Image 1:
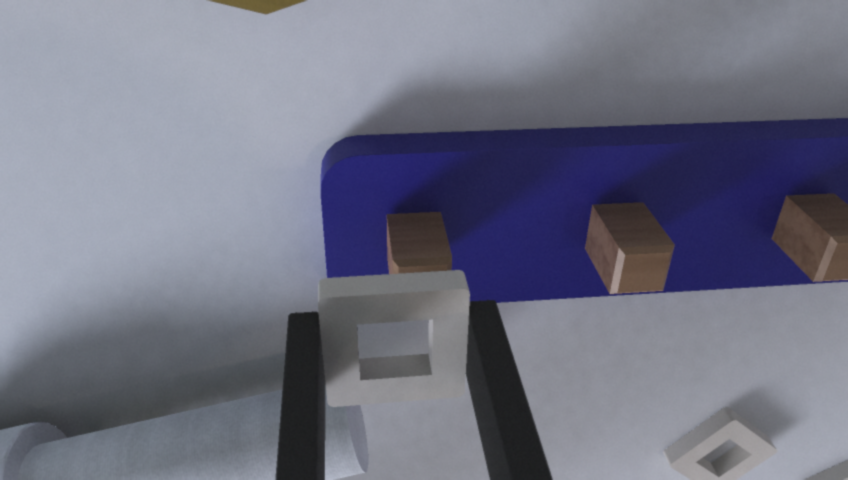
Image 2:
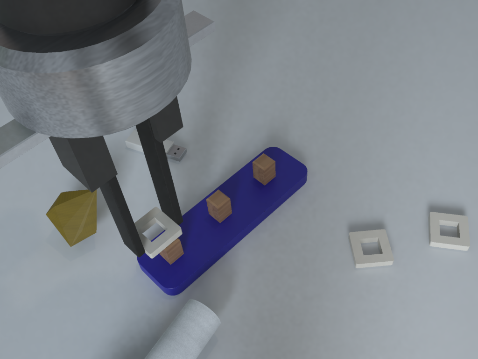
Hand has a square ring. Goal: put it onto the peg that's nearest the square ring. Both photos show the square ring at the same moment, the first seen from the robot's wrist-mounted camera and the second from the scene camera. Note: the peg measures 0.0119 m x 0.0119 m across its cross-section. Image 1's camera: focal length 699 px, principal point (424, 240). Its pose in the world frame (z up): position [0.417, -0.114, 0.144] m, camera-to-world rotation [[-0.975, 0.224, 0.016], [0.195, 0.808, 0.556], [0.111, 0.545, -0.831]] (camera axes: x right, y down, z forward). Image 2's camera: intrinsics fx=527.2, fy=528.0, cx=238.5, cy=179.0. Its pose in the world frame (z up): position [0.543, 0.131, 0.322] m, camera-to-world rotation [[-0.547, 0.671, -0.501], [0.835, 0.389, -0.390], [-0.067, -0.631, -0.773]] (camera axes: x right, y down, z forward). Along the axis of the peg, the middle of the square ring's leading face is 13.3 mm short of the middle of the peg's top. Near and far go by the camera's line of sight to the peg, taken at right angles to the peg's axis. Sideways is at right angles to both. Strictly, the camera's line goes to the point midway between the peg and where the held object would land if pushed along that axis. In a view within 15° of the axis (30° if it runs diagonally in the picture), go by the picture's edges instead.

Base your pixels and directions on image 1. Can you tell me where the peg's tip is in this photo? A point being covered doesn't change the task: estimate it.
(422, 285)

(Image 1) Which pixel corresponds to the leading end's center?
(393, 329)

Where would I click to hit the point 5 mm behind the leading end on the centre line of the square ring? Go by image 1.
(395, 347)

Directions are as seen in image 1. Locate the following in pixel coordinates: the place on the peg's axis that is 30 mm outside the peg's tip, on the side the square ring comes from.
(442, 394)

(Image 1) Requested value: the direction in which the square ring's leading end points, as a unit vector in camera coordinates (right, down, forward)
[-0.11, -0.55, 0.83]

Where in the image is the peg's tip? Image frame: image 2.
(167, 239)

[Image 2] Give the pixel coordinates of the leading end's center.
(154, 234)

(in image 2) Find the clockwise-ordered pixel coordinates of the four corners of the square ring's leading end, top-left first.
(126, 235), (157, 211), (183, 233), (152, 259)

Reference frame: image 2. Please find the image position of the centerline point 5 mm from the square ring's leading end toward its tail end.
(153, 230)

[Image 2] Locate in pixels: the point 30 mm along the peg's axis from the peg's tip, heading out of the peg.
(158, 212)

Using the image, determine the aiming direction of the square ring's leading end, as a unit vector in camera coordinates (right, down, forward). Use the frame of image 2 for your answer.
[0.07, 0.63, 0.77]

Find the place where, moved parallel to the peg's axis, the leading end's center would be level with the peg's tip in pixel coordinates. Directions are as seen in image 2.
(158, 245)

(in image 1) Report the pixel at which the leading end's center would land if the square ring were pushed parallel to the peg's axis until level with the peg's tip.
(388, 286)

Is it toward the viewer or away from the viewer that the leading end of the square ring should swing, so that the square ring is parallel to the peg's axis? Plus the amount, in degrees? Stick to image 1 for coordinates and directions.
0.0 degrees

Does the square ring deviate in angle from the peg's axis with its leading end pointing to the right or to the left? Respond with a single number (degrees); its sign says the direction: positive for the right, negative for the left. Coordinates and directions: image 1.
0.0

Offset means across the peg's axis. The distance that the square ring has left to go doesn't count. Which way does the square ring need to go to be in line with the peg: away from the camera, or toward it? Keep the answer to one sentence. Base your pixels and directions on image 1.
It needs to go away from the camera.

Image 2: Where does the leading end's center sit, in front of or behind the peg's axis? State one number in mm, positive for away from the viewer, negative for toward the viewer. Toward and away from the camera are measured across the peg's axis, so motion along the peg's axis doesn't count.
-2.6

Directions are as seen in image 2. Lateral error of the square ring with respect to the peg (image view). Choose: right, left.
Left
